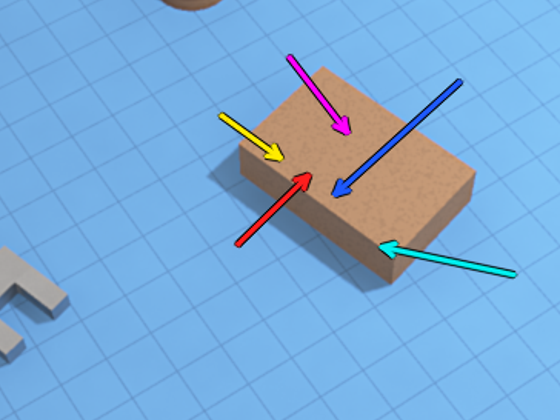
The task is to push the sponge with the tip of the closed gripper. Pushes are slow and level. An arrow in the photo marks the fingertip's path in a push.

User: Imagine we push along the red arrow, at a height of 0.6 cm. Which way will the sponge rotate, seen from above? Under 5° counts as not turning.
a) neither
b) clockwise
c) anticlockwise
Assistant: b
